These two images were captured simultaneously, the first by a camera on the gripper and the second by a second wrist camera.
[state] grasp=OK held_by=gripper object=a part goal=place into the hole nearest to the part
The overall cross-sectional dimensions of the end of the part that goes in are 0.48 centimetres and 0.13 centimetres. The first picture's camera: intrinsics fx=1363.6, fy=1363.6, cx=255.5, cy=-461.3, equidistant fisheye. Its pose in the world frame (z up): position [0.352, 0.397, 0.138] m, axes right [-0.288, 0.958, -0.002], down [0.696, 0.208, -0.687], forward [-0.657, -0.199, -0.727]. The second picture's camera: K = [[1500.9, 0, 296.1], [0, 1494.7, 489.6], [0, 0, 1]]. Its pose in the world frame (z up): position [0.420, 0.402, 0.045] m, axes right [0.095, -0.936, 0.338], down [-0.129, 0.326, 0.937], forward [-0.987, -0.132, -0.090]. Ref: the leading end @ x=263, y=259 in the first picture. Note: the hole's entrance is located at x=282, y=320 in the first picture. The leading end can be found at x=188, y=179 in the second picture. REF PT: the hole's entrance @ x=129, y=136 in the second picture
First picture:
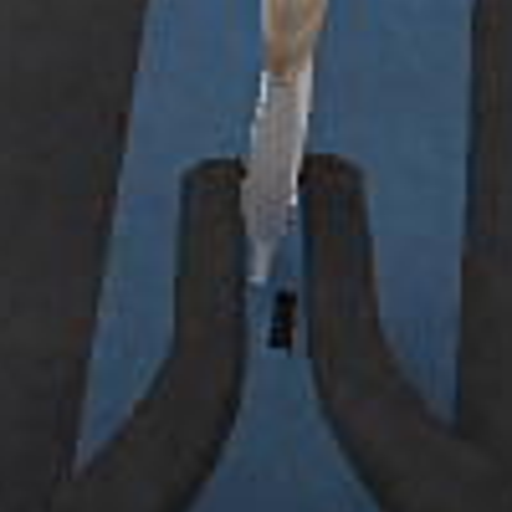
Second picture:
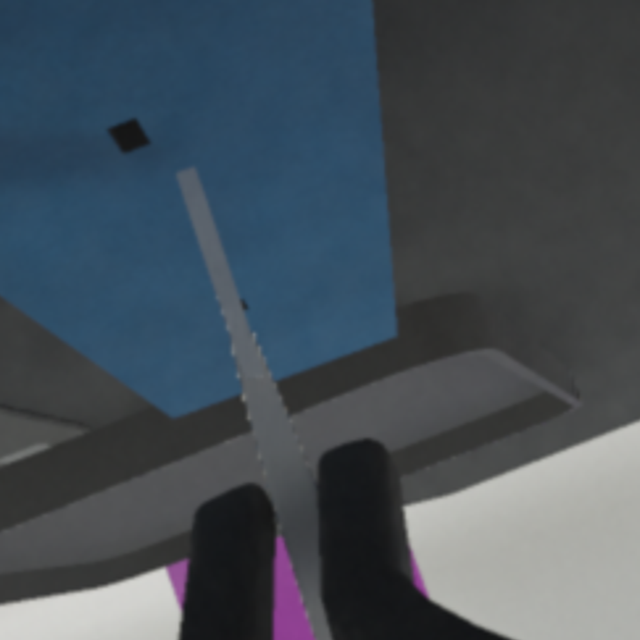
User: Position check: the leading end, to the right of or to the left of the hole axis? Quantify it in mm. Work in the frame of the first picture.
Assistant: 1.7 mm left
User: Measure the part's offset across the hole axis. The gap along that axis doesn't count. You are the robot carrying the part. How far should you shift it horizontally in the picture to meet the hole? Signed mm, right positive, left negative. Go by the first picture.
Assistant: +1.7 mm
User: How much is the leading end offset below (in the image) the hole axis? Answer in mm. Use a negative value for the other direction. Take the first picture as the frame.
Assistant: -5.4
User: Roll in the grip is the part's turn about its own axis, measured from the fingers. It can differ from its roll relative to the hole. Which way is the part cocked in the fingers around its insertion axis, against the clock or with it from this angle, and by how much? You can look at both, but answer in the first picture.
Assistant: With the clock, 11°
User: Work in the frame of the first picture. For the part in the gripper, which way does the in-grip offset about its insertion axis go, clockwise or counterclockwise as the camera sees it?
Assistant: clockwise
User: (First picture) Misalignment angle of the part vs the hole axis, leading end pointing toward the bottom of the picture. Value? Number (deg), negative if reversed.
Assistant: 1
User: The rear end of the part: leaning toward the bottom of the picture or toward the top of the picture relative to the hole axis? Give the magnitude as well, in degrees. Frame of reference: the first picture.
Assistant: 1 degree up
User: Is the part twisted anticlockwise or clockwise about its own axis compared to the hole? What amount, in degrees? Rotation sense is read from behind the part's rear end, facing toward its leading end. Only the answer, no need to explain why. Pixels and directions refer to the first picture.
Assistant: 4 degrees clockwise
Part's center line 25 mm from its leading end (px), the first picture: x=273, y=179
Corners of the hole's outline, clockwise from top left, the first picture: x=275, y=291, x=296, y=293, x=290, y=349, x=268, y=347
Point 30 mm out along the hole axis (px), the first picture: x=289, y=245
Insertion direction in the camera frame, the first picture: [0.00, 0.69, 0.73]
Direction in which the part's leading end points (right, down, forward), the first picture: [-0.02, 0.70, 0.72]
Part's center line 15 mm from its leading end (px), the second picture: x=259, y=391
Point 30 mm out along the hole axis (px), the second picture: x=289, y=581
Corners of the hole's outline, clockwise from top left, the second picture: x=106, y=128, x=136, y=117, x=151, y=143, x=123, y=154
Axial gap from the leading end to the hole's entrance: 2.3 mm
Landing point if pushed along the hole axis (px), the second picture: x=176, y=147
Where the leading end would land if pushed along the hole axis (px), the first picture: x=263, y=264
